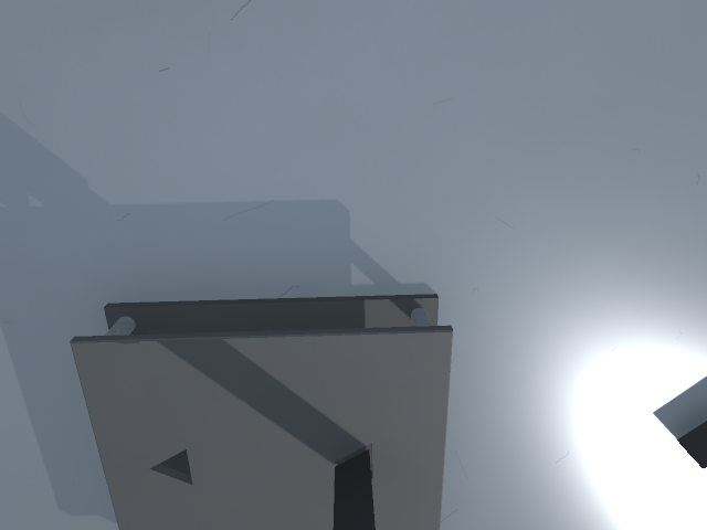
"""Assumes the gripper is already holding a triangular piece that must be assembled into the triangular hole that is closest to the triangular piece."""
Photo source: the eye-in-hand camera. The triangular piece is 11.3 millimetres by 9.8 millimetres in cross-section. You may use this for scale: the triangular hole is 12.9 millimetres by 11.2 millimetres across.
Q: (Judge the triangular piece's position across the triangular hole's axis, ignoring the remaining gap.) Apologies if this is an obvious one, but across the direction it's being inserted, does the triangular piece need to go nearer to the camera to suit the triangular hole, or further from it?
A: nearer

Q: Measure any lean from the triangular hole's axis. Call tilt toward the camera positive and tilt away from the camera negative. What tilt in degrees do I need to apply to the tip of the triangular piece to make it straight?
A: +3.9°

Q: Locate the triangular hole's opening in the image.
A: [359, 461]

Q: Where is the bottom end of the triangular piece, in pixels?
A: [357, 465]

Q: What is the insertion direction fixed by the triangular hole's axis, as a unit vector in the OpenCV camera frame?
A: [-0.03, -0.36, 0.93]

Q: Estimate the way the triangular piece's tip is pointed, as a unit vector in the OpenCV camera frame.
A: [-0.02, -0.30, 0.95]

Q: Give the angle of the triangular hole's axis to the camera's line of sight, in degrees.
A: 43.4°

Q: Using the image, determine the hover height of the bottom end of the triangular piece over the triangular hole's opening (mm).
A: 0 mm

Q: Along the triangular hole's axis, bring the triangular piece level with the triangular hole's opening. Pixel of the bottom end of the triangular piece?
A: [357, 464]

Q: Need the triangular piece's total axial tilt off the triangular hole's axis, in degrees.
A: 3.9°
